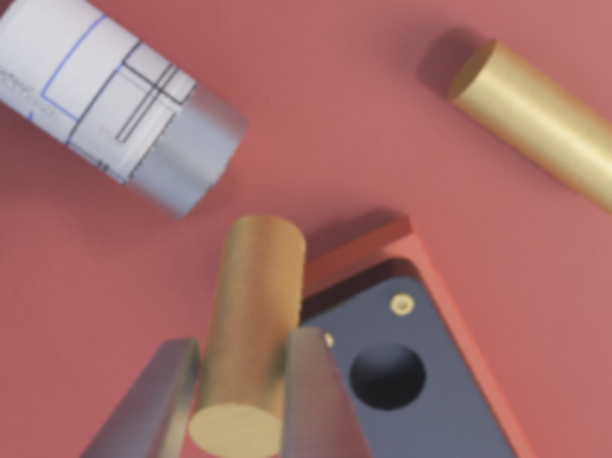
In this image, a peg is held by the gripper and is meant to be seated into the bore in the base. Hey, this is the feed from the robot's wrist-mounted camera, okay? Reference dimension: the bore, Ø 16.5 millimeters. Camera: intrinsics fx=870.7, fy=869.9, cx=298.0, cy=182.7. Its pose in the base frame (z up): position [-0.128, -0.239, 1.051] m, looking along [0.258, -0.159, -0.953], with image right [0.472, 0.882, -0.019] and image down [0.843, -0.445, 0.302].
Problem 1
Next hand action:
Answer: Swing the peg's tail end 4 degrees to the right and 23 degrees nearer to the camera, pivoting on its tip. Shift the peg 24.2 mm to the right and 32.9 mm further from the camera. Then slide it straight in.

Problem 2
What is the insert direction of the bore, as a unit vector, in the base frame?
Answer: [0.00, 0.00, -1.00]

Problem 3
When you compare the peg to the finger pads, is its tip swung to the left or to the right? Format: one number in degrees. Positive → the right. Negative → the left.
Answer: 5

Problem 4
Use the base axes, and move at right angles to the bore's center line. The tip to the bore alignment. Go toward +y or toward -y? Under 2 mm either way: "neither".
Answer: +y
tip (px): [265, 243]
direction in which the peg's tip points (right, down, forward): [0.07, -0.65, 0.76]
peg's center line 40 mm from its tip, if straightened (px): [250, 339]
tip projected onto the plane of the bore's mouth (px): [266, 235]
